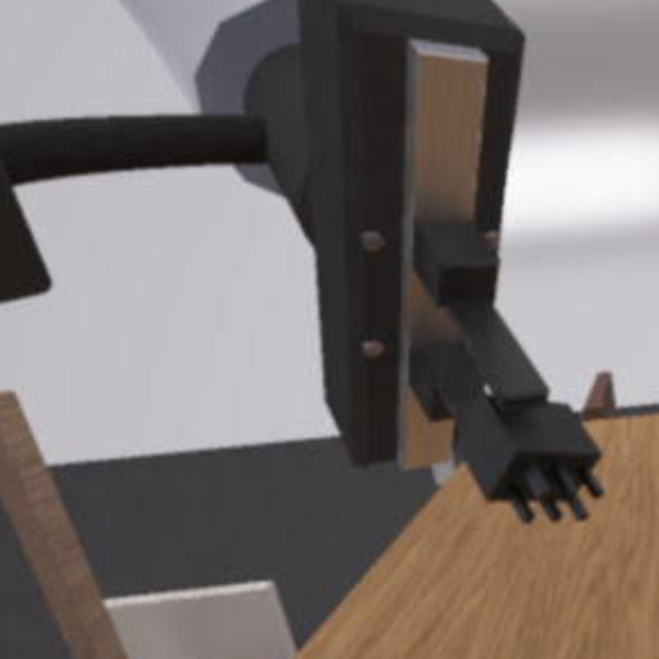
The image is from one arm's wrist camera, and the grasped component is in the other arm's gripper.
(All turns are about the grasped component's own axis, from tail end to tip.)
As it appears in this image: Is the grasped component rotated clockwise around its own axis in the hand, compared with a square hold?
yes
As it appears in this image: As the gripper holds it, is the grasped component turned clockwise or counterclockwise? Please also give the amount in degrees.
clockwise, 19 degrees
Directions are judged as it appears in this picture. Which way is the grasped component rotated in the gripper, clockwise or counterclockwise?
clockwise
